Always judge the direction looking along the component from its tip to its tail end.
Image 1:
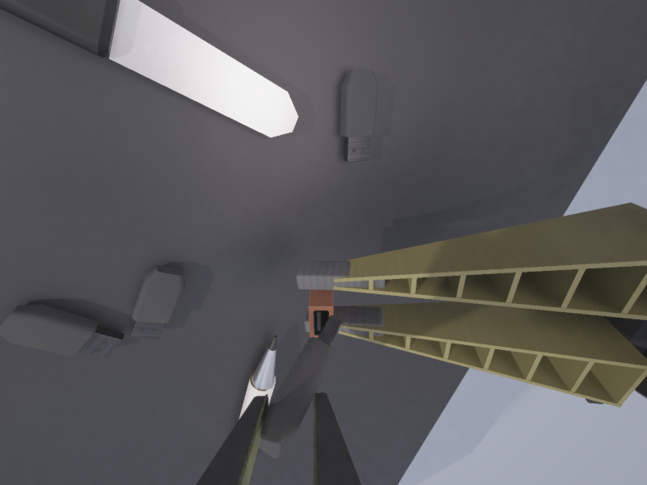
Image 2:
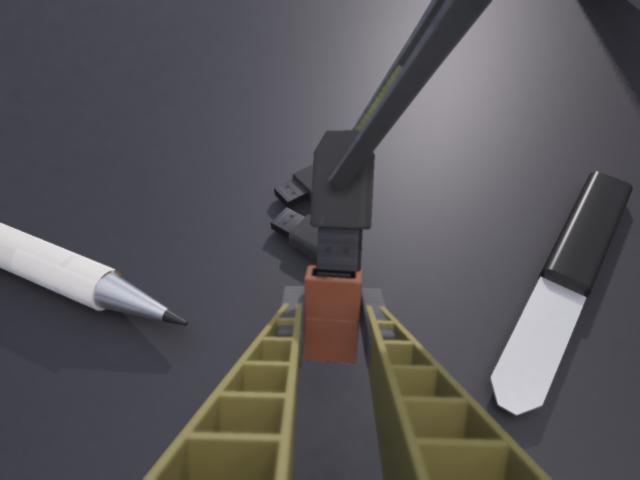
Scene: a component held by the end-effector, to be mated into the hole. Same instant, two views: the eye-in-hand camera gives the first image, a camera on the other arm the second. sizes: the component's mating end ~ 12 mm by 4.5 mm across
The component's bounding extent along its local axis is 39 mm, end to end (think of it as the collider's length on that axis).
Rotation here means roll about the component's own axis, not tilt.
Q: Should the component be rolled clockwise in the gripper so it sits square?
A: Yes
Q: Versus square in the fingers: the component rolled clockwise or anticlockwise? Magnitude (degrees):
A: Anticlockwise, 14°
